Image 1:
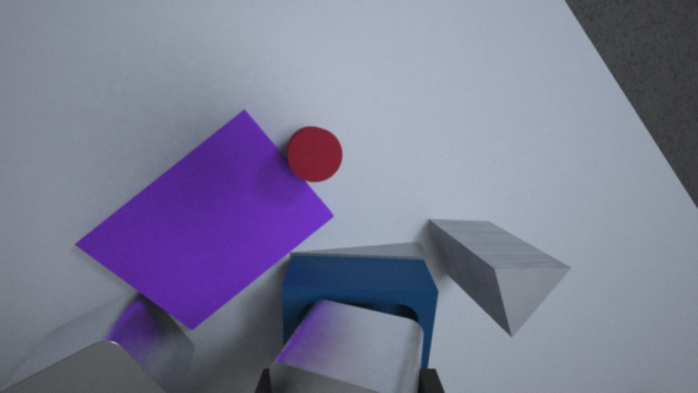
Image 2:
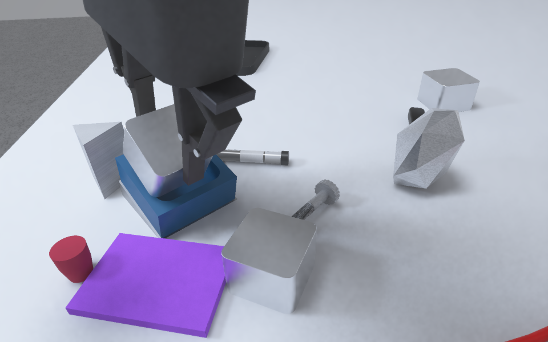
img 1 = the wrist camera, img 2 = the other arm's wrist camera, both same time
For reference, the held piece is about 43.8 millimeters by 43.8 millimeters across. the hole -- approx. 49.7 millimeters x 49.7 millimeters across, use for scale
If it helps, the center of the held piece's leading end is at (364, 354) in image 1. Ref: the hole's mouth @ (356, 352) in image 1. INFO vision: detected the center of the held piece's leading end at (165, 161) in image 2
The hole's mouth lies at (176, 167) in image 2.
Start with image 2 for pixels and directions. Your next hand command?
Tilt the held piece's back end 11° left and 17° away from the camera, pivoting on its leading end. Turn it 2° clockwise, as seen from its back end. Move the held piece 7 mm right. Then push it straight in.
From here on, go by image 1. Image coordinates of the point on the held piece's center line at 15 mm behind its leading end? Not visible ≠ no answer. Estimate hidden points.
(352, 385)
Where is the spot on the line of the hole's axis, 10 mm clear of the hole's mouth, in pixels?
(357, 371)
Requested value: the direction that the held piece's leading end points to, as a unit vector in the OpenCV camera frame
[0.33, -0.31, 0.89]
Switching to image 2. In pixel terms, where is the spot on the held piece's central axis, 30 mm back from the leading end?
(171, 138)
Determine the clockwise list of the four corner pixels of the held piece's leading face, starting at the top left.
(119, 148), (175, 126), (207, 173), (153, 200)
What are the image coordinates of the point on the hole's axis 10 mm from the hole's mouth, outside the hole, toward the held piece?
(175, 157)
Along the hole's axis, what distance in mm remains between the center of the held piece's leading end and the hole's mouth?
8 mm
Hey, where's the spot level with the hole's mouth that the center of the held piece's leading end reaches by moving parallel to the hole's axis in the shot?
(166, 168)
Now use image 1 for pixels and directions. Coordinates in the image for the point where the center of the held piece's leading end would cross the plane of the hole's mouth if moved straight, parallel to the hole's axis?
(363, 339)
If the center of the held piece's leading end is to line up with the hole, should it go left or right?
left
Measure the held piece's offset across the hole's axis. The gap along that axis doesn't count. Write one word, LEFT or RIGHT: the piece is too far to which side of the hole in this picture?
RIGHT
